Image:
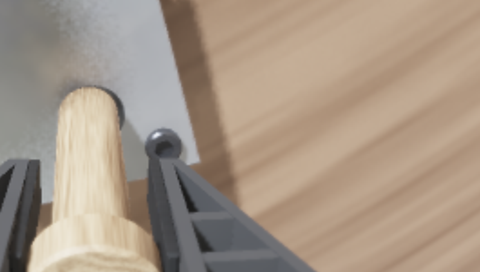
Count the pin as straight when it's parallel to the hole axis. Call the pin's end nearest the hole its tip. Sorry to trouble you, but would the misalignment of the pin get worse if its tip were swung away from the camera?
No

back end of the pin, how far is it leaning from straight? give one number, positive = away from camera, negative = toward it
+4°

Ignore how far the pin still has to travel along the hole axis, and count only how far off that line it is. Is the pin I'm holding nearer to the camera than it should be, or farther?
It's nearer than it should be.

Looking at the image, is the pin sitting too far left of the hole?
Yes

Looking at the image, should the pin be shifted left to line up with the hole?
No
